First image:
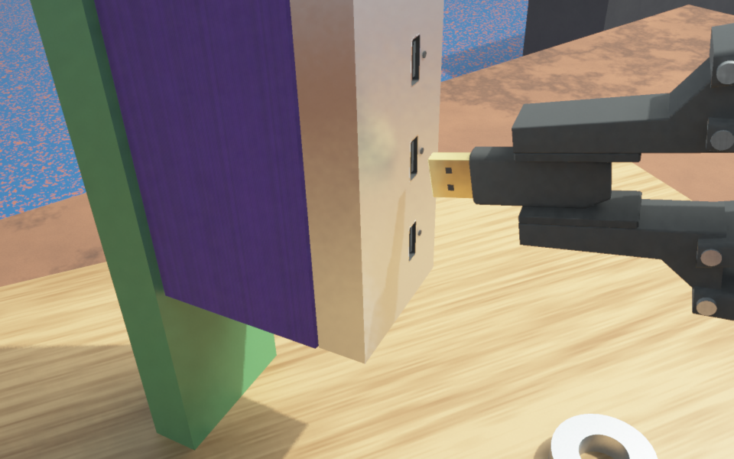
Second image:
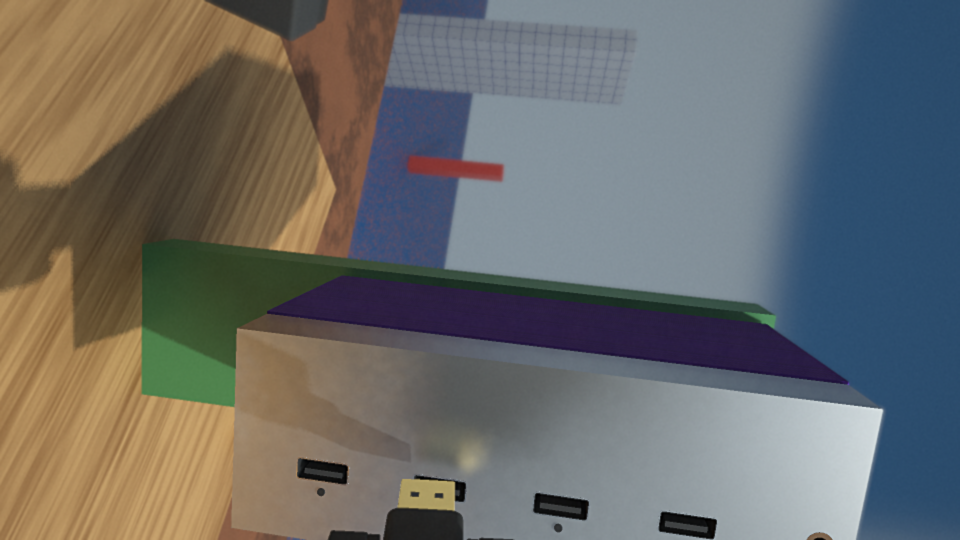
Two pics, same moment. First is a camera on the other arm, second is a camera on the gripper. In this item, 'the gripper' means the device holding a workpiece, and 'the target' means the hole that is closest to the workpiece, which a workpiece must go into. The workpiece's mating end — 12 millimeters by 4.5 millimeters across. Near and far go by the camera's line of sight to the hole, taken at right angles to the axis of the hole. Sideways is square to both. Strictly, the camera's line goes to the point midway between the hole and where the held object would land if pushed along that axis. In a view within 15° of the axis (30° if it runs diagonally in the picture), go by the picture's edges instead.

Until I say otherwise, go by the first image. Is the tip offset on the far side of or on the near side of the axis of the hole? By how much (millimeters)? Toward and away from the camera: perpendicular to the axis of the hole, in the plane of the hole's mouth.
2.5 mm to the near side

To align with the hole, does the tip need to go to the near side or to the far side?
far side

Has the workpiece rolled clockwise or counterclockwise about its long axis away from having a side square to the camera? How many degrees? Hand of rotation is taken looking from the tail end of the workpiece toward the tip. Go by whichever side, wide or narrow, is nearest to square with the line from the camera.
27.5 deg counterclockwise

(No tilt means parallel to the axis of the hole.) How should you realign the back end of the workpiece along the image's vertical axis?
Tilt it down

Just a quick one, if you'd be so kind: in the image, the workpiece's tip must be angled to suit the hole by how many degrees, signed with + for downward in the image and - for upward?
-10.9°
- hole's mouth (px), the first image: (413, 158)
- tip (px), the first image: (432, 175)
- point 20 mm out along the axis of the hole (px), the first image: (480, 172)
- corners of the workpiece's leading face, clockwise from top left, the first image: (432, 152), (437, 190), (432, 197), (427, 159)
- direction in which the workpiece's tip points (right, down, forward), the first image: [-0.91, -0.05, 0.40]
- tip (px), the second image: (427, 488)
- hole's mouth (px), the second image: (439, 488)
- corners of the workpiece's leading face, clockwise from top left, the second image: (401, 478), (454, 481), (453, 498), (400, 495)
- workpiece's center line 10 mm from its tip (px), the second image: (425, 516)
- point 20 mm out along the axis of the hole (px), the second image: (421, 536)
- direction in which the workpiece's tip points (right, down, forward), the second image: [-0.04, -0.26, 0.96]
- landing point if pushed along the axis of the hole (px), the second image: (433, 472)
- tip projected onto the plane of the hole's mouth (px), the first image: (408, 169)

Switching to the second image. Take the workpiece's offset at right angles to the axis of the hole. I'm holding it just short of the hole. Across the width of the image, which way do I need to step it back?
To the right.

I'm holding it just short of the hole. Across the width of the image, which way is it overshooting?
To the left.
